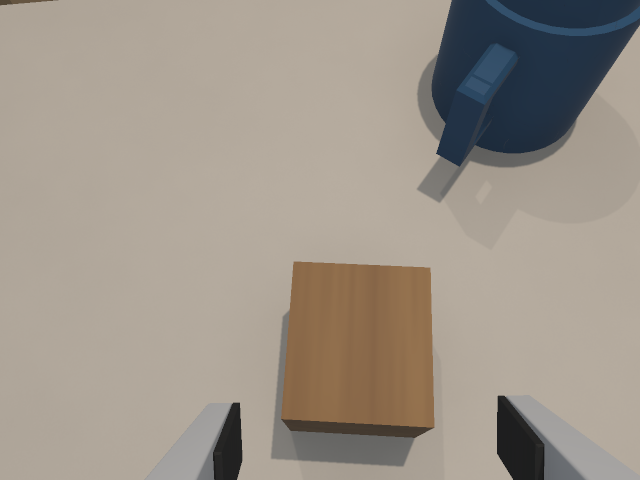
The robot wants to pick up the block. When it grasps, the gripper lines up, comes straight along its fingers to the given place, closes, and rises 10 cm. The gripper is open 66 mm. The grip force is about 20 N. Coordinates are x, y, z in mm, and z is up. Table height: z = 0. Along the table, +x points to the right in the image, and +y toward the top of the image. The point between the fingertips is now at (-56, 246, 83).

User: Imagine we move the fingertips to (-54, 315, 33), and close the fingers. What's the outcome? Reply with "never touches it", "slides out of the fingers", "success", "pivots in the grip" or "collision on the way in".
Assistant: success

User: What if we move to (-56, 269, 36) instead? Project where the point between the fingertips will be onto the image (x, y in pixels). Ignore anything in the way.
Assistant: (358, 369)

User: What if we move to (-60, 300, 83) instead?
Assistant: (350, 236)

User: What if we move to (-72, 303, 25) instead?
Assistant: (314, 288)

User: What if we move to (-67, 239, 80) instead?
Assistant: (326, 455)

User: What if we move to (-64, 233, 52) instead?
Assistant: (337, 479)

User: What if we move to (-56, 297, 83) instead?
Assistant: (362, 245)
